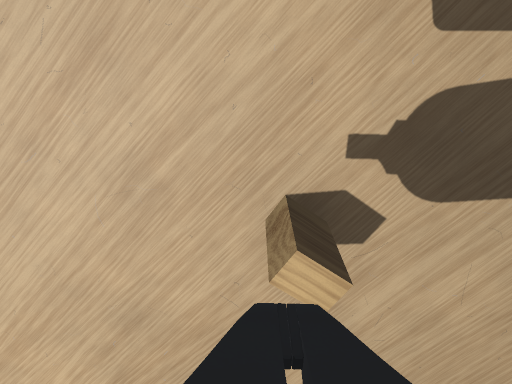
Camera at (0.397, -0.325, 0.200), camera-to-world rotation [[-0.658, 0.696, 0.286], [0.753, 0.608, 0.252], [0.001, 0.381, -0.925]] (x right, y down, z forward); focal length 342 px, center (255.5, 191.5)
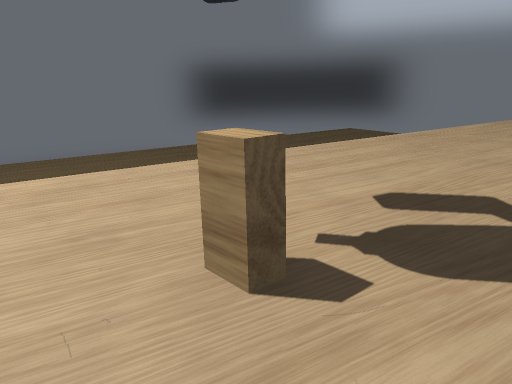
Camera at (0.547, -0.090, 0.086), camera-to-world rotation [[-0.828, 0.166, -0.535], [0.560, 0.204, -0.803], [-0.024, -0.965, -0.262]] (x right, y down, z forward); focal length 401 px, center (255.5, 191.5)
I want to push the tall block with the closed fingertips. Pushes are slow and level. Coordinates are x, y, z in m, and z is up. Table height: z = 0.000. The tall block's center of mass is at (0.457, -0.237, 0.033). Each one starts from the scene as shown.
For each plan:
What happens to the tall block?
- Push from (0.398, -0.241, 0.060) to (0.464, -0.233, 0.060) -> It starts to tip over.
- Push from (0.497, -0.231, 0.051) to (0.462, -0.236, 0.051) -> It starts to tip over.
